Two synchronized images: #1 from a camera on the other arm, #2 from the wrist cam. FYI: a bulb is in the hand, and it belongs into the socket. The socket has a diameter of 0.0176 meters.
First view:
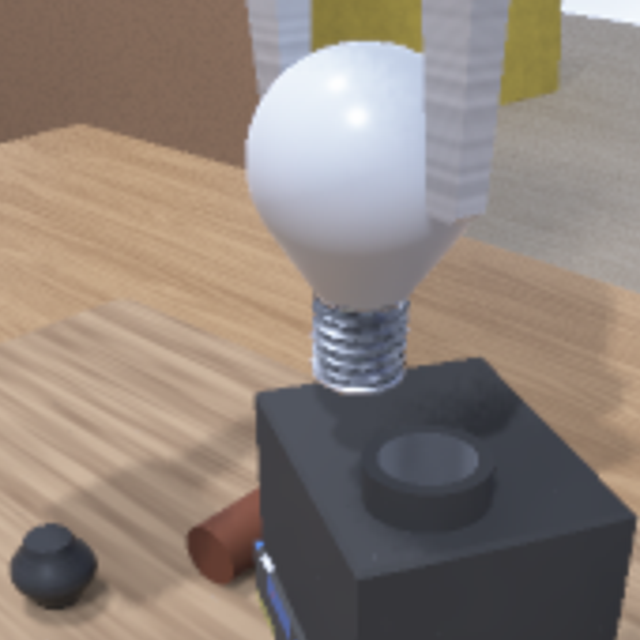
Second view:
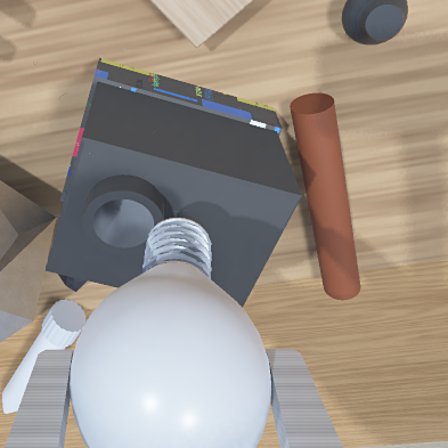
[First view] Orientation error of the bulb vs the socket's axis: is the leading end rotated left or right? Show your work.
Leading end at (358, 372)
50 mm back along its center line: (368, 98)
If it were straight, that would be at (356, 93)
The difference has a component of 12.9 px right
At about 6.31 px/mm, that's 12.9 / 6.31 = 2.0 mm
Its tail end leans asin(2.0 / 50) = 2° that way, so its leading end points left
Answer: left
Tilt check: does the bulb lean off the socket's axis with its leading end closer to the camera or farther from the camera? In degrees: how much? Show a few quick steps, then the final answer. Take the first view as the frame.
If it were straight, the bulb would be seen about 63° from end-on
It's seen about 59° from end-on
Its tail end leans 63 - 59 = 4° closer to the camera, so its leading end points farther from the camera
Answer: farther, 4°
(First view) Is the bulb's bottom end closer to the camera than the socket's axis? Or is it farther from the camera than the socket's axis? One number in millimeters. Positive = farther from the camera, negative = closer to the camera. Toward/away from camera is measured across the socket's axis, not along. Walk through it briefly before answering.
The first view: leading end at (358, 372), socket at (428, 458)
The second view: leading end at (178, 241), socket at (123, 224)
Let g be the gap along the axis, d the offset away from the first view's camera, and s the offset to the right in the first view
s ≈ -12.6 mm
In the first view it looks 14.7 mm out along the axis: 0.85 g + 0.52 d + 0.02 s = 14.7
In the second view it looks 15.0 mm across the axis (right is positive): 0.85 d - 0.53 s = 15.0
Solving: g = 11.6 mm, d = 9.8 mm
Answer: +9.8
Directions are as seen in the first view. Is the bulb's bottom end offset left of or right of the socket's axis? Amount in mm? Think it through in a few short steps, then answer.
Leading end at (358, 372), socket at (428, 458)
Gap along the axis ≈ 11.5 mm
Pushed straight in, it lands at (358, 428)
Its miss has a component of 70.5 px left
Scale that way ≈ 5.62 px/mm
Offset = 70.5 / 5.62 = 12.5 mm
Answer: left, 12.5 mm
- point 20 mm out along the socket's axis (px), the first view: (431, 354)
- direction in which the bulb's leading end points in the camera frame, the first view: [-0.01, 0.86, 0.52]
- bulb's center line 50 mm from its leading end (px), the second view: (166, 429)
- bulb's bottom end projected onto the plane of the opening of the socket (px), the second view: (177, 213)
